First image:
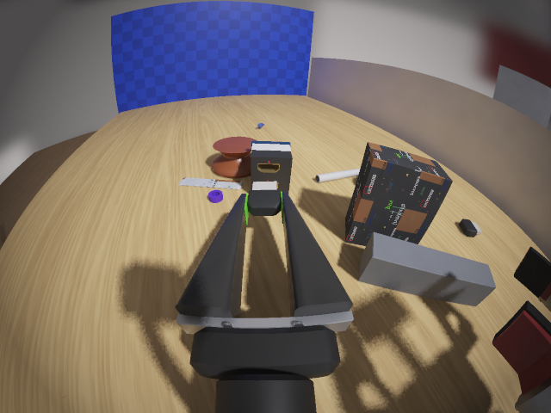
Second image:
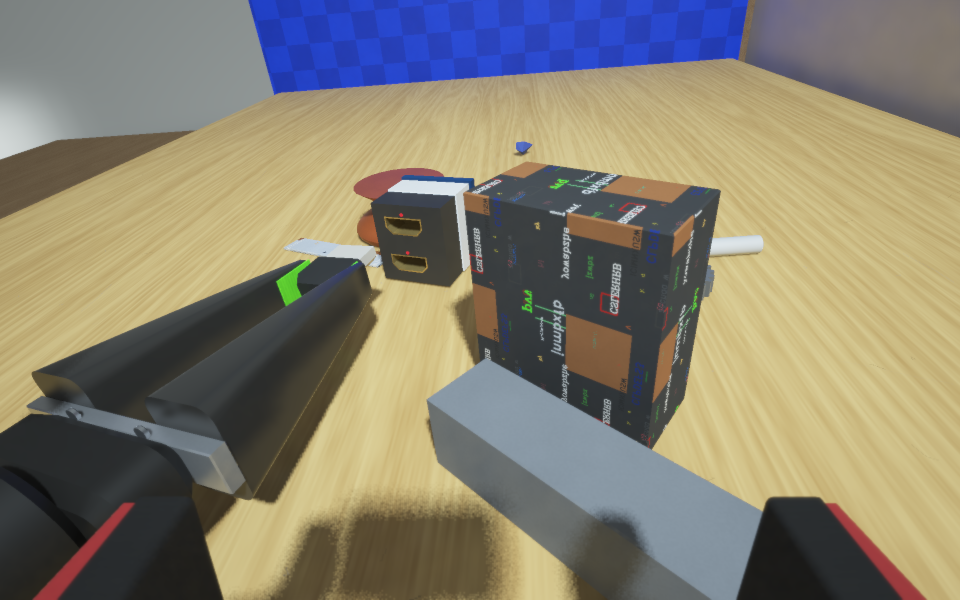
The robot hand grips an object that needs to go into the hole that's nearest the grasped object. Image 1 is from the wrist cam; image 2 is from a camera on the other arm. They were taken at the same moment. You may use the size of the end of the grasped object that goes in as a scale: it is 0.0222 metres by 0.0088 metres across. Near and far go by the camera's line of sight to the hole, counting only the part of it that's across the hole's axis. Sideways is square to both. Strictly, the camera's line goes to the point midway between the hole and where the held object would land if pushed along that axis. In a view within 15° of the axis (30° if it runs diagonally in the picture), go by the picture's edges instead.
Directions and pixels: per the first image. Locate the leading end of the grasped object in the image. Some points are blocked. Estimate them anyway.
(265, 185)
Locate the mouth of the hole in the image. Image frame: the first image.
(268, 168)
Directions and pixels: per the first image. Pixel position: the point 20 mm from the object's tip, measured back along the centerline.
(264, 198)
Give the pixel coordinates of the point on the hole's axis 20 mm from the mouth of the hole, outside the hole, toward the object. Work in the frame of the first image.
(268, 176)
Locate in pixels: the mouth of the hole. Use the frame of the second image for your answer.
(403, 226)
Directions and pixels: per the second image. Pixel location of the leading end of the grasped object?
(359, 252)
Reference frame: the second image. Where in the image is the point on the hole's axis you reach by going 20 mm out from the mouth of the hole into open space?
(386, 241)
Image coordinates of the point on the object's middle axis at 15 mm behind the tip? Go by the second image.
(342, 267)
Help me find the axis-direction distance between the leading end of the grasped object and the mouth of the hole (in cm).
4.03
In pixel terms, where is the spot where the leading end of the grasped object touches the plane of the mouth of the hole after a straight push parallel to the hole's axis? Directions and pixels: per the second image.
(397, 222)
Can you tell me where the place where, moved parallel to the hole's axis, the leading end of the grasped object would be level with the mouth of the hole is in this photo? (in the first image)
(265, 166)
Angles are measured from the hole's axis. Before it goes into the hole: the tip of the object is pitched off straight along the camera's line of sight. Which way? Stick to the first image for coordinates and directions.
Toward the lens
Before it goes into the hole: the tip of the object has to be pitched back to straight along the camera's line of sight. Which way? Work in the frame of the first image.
Away from the lens
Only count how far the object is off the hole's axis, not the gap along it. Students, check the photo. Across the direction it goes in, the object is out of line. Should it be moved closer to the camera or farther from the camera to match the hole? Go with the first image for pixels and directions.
Farther
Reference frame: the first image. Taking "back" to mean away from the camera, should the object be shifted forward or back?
back
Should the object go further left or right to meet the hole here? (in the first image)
right
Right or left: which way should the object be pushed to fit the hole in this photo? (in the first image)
It should be pushed to the right.
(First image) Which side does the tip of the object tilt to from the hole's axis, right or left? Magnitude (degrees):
1.2° right
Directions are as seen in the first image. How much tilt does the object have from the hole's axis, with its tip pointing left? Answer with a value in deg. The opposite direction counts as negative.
-1.2
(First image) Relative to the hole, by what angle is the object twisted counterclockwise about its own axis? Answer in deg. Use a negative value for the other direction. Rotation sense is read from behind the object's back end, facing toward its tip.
+4.3
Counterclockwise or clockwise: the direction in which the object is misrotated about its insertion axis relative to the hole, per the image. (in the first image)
counterclockwise
